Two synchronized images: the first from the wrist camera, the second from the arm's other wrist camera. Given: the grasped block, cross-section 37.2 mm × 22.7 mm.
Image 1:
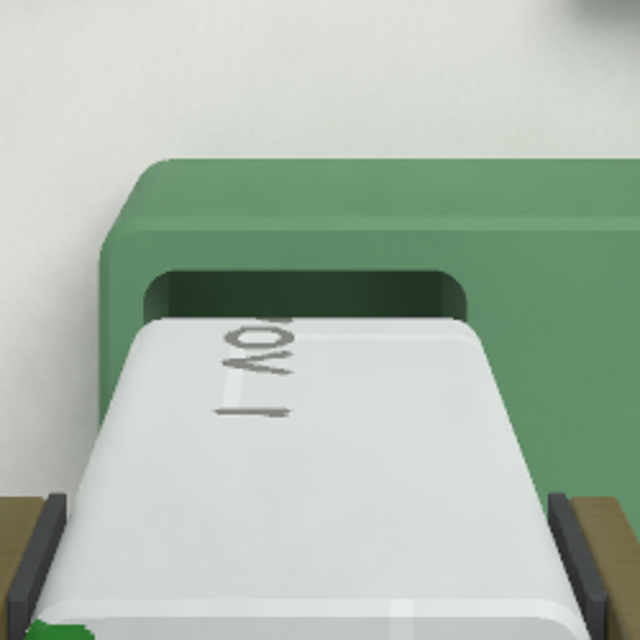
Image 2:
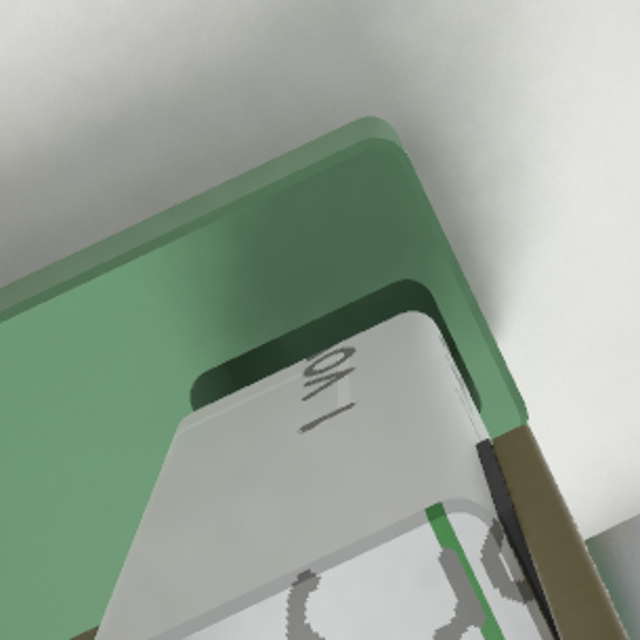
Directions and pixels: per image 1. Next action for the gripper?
It's lined up and straight, so push it straight in.
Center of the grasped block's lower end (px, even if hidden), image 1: [306, 422]
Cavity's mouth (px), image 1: [305, 370]
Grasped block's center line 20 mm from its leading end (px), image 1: [306, 514]
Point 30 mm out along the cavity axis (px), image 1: [304, 489]
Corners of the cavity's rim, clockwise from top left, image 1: [142, 269], [467, 269], [467, 470], [142, 470]
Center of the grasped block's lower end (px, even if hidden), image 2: [333, 440]
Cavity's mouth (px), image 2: [335, 401]
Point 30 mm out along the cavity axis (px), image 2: [334, 494]
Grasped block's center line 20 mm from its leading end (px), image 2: [332, 511]
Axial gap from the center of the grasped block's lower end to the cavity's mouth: 14.4 mm
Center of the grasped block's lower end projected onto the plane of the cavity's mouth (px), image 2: [333, 400]
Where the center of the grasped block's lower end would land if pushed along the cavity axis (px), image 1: [306, 371]
